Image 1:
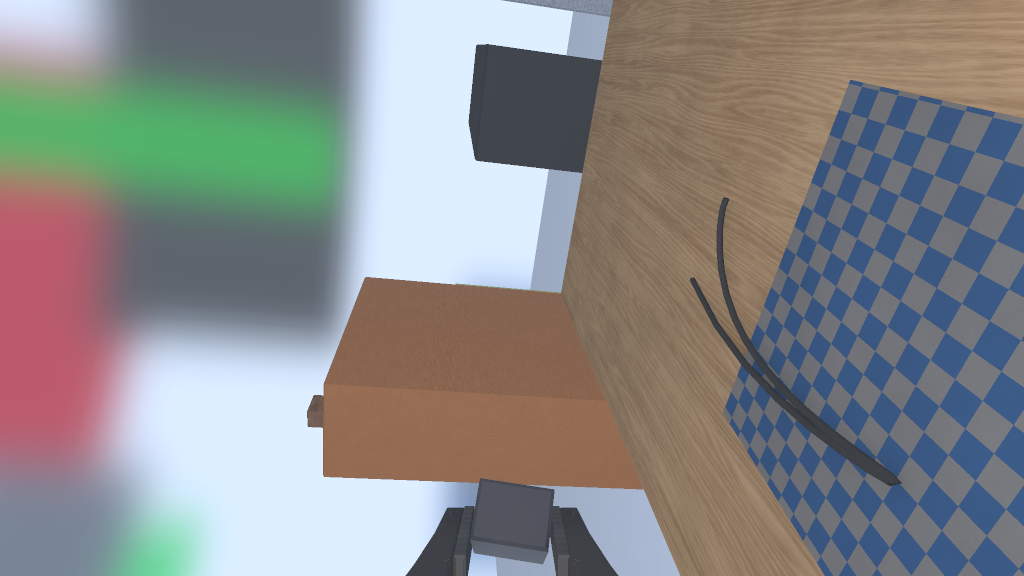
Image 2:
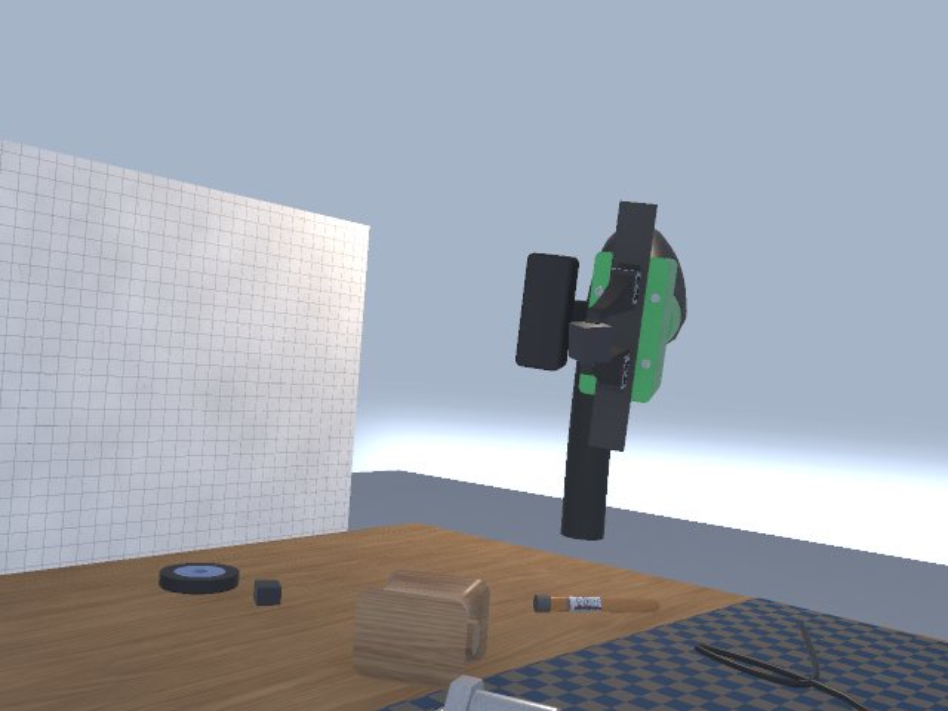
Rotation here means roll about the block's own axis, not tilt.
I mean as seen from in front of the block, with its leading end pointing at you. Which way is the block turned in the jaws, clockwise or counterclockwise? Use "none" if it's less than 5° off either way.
counterclockwise
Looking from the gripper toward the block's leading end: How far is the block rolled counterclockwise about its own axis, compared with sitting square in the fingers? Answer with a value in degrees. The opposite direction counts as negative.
-8
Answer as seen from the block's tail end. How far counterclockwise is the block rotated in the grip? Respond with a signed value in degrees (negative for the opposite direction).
-8
